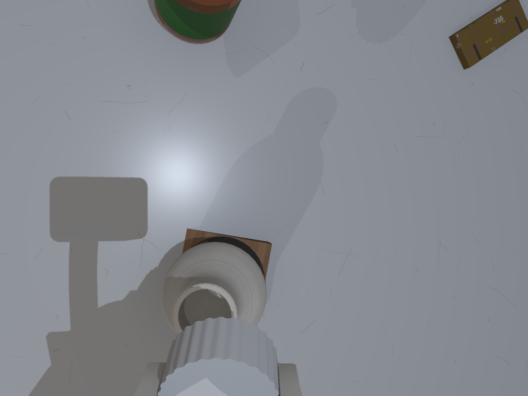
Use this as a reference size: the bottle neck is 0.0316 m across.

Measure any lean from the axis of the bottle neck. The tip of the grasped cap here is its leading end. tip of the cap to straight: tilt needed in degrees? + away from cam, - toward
+25°
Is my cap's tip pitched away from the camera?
No.
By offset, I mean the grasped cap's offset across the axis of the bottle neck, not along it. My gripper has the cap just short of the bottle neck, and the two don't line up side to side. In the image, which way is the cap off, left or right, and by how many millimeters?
Right, 12.6 mm
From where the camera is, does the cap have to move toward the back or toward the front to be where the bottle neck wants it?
back
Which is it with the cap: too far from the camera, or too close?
Too close to the camera, 4.3 mm.
